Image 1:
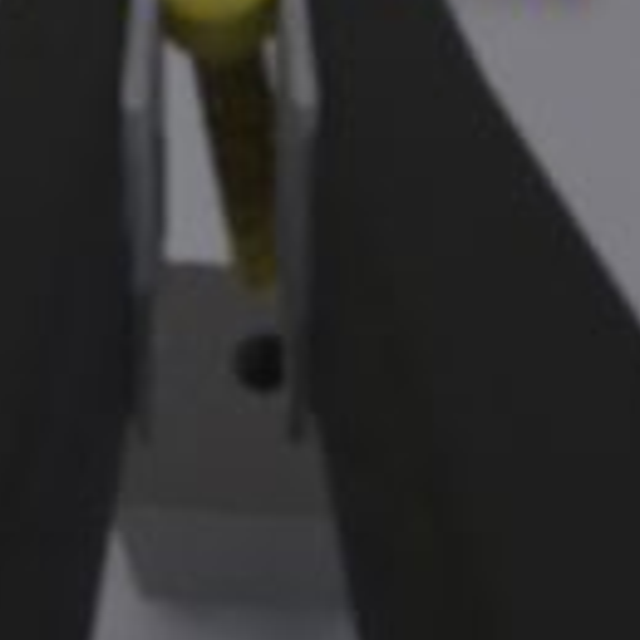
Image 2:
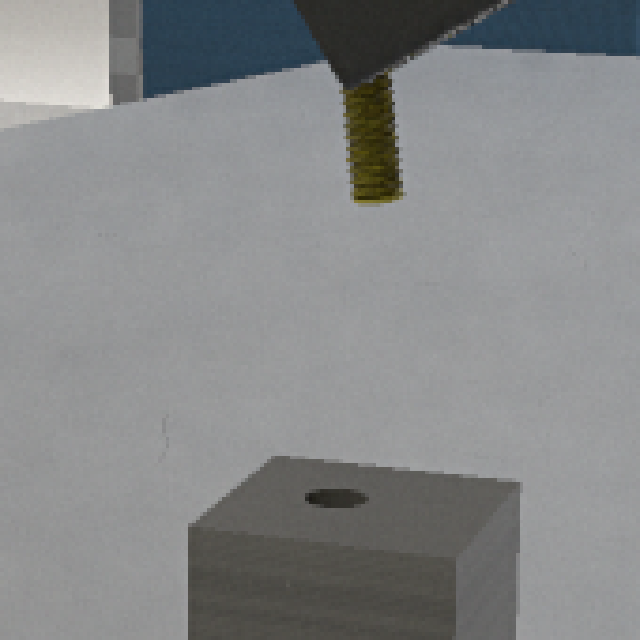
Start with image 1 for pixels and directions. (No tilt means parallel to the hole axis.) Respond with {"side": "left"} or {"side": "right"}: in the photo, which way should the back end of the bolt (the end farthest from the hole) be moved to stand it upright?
{"side": "right"}
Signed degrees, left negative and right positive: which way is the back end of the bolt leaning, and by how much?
-4°
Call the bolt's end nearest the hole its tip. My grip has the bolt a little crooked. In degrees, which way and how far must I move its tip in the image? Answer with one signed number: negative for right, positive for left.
4°
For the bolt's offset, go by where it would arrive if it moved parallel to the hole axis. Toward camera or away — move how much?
3.4 mm away from the camera.
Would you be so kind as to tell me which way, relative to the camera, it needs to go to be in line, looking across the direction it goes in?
Away from the camera
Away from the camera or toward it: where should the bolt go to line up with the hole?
Away from it
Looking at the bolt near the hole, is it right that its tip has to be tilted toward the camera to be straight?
No
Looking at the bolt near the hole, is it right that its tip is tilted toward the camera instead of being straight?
Yes
